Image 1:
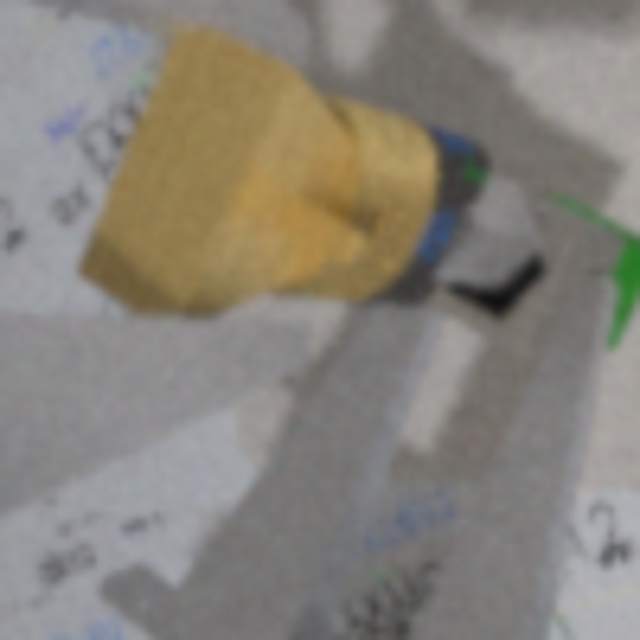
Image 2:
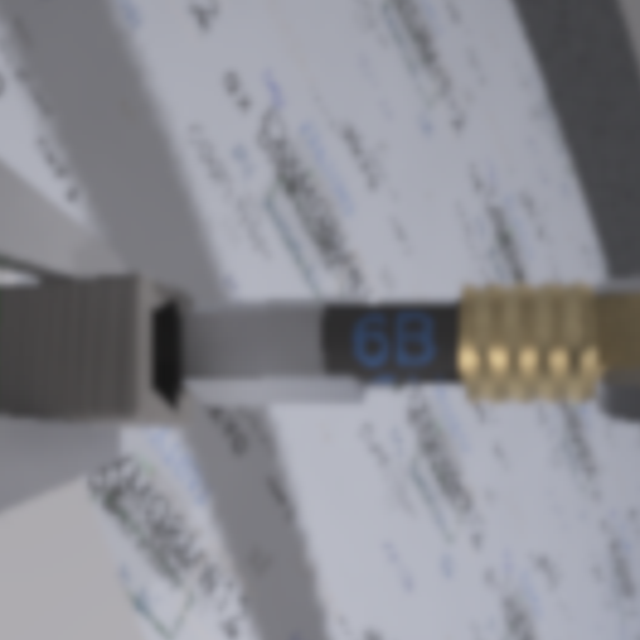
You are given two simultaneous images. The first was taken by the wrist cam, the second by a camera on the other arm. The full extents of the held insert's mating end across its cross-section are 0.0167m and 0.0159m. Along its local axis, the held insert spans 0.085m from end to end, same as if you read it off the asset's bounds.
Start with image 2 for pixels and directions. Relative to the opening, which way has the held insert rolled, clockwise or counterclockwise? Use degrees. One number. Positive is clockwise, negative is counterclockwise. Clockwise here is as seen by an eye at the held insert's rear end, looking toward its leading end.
0
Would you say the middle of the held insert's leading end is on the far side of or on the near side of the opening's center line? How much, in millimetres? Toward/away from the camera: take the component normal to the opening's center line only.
Far side, 5.0 mm
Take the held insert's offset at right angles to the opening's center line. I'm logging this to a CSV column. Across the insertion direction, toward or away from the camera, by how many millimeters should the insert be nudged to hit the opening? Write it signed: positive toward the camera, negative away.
5.0
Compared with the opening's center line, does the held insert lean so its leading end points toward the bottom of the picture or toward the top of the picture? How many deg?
0°
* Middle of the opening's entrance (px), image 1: x=492, y=262
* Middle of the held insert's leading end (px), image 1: x=496, y=232
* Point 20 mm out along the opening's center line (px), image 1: x=438, y=255
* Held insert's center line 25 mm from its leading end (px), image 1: x=426, y=219
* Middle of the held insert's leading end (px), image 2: x=197, y=352
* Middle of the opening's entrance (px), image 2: x=169, y=353
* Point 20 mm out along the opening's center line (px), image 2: x=296, y=348
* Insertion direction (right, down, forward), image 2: [-0.94, 0.00, 0.33]
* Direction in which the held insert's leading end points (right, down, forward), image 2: [-0.94, 0.00, 0.33]
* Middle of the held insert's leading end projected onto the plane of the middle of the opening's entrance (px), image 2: x=180, y=353
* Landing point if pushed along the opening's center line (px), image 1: x=502, y=233
